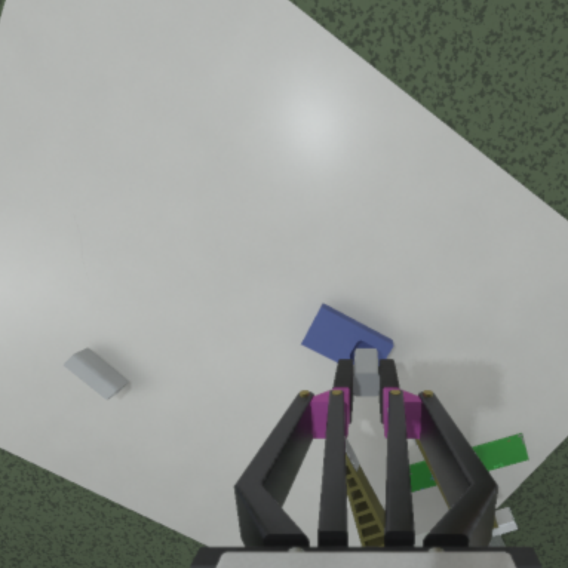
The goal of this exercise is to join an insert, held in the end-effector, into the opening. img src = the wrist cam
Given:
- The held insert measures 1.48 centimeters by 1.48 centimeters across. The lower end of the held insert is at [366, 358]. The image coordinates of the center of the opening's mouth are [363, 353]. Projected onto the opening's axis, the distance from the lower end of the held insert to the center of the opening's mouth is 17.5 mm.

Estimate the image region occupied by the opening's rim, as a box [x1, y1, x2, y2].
[347, 338, 379, 368]
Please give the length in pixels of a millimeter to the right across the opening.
1.4
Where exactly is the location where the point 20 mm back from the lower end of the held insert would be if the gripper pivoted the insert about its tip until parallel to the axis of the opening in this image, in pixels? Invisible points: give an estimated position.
[366, 371]
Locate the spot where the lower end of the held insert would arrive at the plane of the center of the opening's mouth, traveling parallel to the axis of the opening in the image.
[366, 349]
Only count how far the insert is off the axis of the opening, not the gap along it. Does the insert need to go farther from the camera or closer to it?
Farther from the camera, by 3.5 mm.
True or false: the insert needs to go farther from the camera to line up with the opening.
True
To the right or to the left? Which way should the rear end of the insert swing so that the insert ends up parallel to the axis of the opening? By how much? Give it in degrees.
0 deg
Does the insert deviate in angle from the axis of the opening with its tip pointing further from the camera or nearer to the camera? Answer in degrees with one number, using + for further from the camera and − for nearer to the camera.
0
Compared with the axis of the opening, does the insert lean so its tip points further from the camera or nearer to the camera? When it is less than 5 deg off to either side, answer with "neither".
neither
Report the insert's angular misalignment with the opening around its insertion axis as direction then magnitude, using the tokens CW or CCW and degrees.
CCW 29
